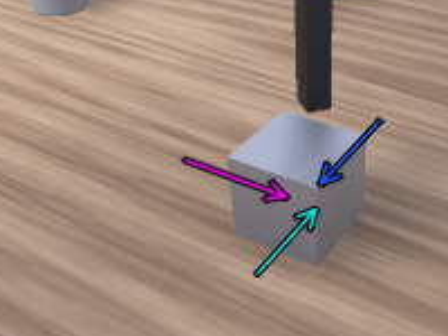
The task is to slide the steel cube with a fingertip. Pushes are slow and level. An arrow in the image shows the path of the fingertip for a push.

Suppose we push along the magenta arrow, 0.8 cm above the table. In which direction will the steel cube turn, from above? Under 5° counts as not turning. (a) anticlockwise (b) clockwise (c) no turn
c
